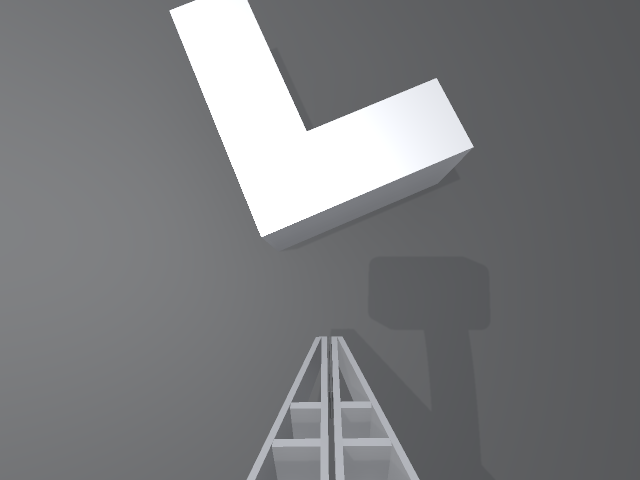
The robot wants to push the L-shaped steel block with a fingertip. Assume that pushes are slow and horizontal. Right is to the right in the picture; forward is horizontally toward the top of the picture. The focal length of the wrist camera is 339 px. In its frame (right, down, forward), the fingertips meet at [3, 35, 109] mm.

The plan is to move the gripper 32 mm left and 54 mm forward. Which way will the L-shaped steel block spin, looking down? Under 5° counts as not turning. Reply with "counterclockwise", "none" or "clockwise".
clockwise
